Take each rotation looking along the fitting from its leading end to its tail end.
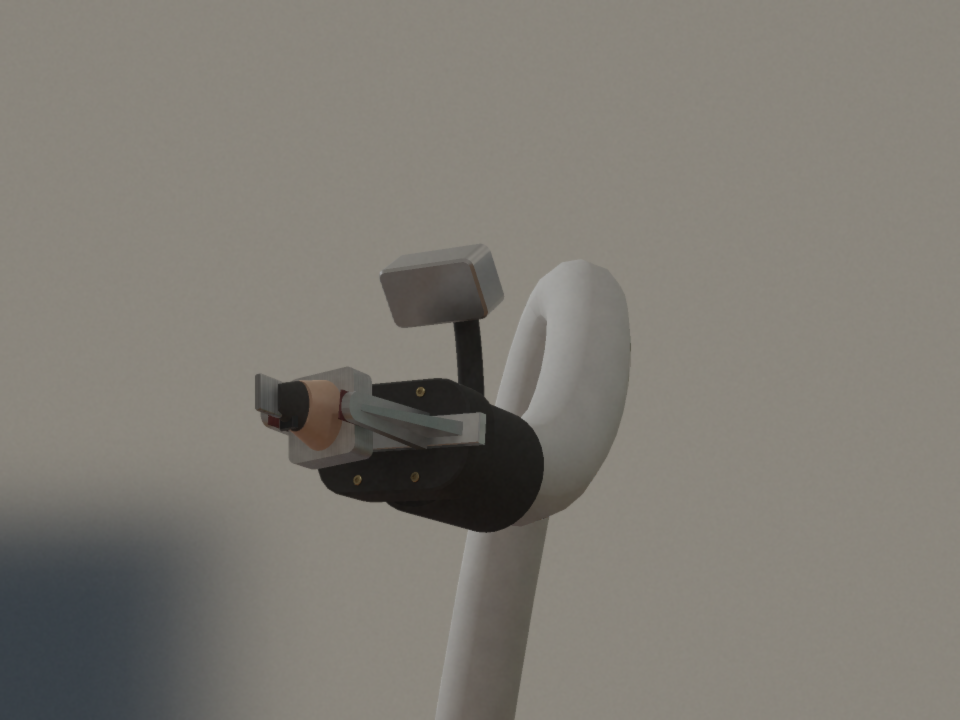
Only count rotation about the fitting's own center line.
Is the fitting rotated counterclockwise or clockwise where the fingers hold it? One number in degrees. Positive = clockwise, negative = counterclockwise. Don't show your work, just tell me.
-7
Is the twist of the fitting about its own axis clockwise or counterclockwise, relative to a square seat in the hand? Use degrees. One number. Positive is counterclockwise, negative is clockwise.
7
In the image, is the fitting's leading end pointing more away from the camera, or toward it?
Toward
